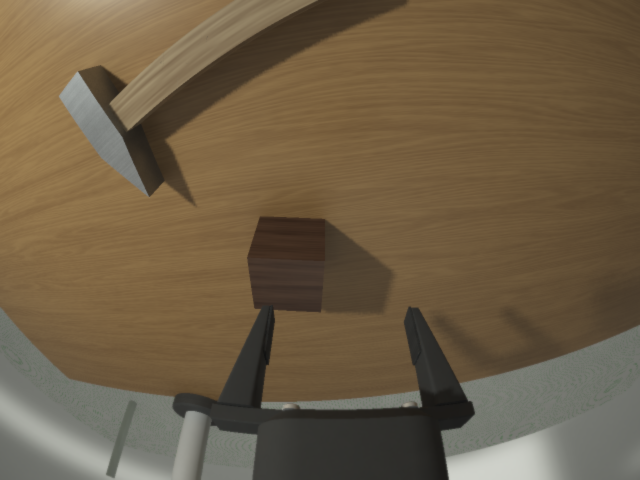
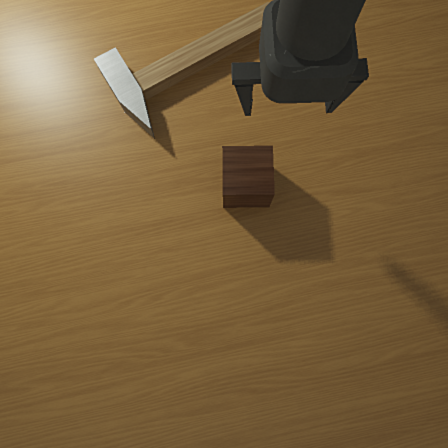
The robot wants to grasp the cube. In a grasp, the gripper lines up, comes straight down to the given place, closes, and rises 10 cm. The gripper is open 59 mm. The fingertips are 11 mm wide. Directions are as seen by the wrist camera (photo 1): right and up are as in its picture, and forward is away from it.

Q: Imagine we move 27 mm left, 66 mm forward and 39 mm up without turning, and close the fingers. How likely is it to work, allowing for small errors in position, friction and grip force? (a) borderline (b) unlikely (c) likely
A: a

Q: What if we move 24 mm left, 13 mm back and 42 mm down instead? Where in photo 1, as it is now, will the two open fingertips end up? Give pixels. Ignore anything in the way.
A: (220, 405) and (353, 412)

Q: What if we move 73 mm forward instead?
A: (289, 287) and (377, 289)
